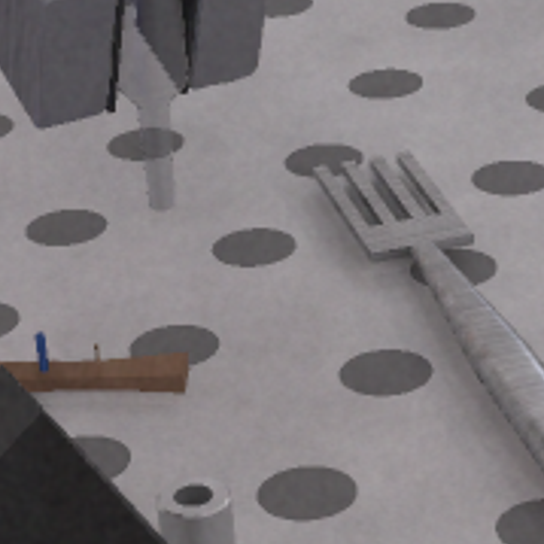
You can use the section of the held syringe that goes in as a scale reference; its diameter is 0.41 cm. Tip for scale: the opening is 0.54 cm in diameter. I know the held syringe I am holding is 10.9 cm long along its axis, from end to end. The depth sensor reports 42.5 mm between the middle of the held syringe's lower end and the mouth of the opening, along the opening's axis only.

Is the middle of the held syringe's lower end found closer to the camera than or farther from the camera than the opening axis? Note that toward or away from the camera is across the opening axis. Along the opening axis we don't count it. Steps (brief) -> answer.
Leading end at [162, 205], opening at [193, 495]
Gap along the axis ≈ 42.5 mm
Pushed straight in, it lands at [191, 487]
Its miss has a component of 8.7 px farther from the camera
Scale that way ≈ 3.94 px/mm
Offset = 8.7 / 3.94 = 2.2 mm
Final answer: Farther
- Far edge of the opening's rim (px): [192, 484]
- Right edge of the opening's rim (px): [213, 493]
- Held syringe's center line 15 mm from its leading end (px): [152, 97]
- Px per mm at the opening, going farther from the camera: 4.0
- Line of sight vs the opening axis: 58 deg
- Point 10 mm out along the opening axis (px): [186, 432]
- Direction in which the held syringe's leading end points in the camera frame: [0.07, 0.87, 0.48]
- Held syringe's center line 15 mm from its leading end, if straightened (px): [151, 97]
